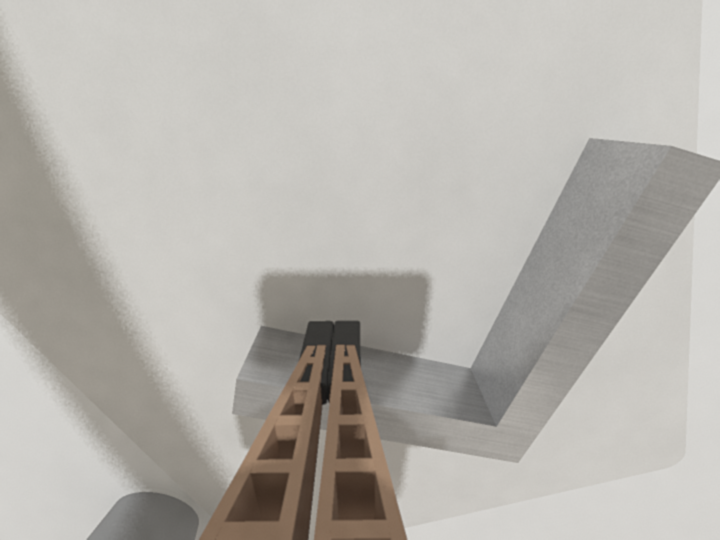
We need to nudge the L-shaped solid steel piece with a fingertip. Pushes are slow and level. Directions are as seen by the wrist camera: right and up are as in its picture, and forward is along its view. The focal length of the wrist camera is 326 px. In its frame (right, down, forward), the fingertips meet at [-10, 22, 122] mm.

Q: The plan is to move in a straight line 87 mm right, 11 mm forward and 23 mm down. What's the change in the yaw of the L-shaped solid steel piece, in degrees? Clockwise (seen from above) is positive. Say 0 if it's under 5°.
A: 0

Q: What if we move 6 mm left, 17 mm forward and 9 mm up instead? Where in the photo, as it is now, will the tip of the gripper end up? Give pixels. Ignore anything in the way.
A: [324, 301]

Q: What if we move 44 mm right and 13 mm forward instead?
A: [442, 323]

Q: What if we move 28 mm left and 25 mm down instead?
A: [259, 395]

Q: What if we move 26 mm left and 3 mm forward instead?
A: [266, 327]
